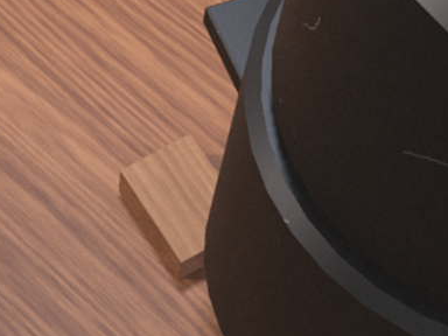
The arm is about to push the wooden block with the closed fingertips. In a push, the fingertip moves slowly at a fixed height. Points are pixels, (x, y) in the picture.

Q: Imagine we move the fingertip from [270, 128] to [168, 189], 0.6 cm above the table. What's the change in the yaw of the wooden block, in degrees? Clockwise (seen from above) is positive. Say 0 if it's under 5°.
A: -28
